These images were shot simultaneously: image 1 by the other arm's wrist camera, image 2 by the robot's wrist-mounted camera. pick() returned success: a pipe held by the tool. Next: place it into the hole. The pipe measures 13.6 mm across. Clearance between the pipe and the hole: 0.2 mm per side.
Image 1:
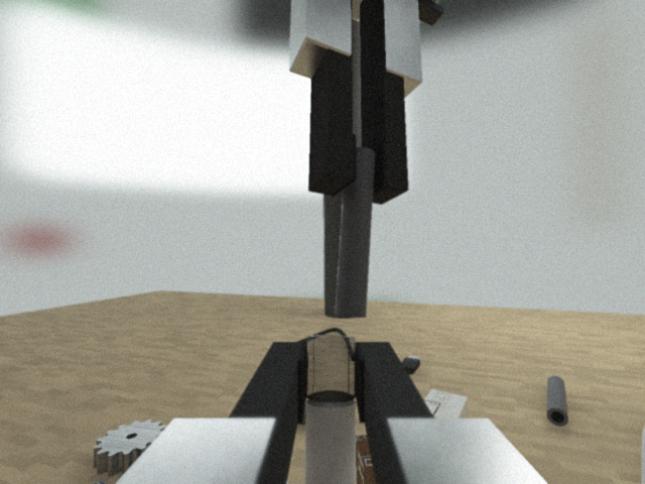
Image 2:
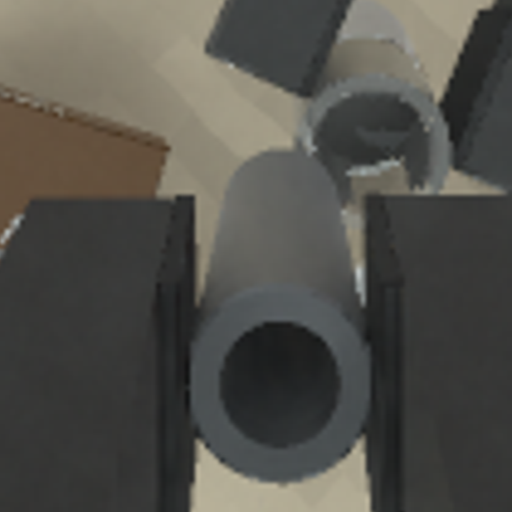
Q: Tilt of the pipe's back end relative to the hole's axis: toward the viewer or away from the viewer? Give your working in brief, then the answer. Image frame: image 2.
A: If it were straight, the pipe would be seen about 17° from end-on
It's seen about 9° from end-on
Its back end leans 17 - 9 = 8° toward the viewer, so its tip points away from the viewer
Answer: Toward
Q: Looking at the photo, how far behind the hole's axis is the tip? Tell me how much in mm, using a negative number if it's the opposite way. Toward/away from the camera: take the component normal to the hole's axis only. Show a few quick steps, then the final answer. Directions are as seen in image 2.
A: Image 2: tip at (281, 208), hole at (372, 152)
Image 1: tip at (350, 315), hole at (331, 335)
Let g be the gap along the axis, d the offset away from image 2's camera, and s the offset to the right in image 2
s ≈ -11.4 mm
In image 2 it looks 3.8 mm out along the axis: 0.26 g + 0.96 d + 0.1 s = 3.8
In image 1 it looks 8.6 mm out along the axis: 1.0 g + 0.04 d - 0.03 s = 8.6
Solving: g = 8.1 mm, d = 2.9 mm
Answer: 2.9
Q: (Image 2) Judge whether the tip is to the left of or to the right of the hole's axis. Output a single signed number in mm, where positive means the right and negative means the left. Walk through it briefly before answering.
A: Tip at (281, 208), hole at (372, 152)
Gap along the axis ≈ 8.1 mm
Pushed straight in, it lands at (281, 188)
Its miss has a component of 94.8 px to the left
Scale that way ≈ 8.31 px/mm
Offset = 94.8 / 8.31 = 11.4 mm
Answer: -11.4
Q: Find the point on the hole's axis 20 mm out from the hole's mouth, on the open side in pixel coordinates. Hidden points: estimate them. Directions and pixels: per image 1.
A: (331, 286)
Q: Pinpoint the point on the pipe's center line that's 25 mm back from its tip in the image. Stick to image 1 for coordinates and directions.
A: (353, 257)
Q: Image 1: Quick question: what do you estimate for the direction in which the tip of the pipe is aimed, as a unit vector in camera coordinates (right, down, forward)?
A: [-0.07, 0.99, -0.10]
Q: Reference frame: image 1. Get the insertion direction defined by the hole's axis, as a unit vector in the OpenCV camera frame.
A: [-0.01, 0.98, -0.21]
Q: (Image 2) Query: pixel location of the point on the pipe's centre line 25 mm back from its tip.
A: (280, 250)
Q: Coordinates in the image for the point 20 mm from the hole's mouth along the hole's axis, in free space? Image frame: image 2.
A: (383, 201)
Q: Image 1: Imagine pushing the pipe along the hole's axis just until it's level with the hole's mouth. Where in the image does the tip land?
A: (350, 335)
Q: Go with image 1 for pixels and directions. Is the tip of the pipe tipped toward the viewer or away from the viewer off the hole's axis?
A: Away
